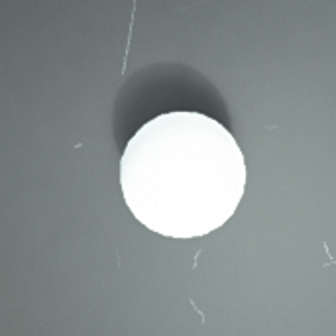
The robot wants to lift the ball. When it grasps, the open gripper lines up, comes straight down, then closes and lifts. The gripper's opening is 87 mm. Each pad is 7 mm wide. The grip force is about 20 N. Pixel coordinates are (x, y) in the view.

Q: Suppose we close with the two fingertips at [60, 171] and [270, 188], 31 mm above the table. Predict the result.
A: It's held firmly, and lifts cleanly.
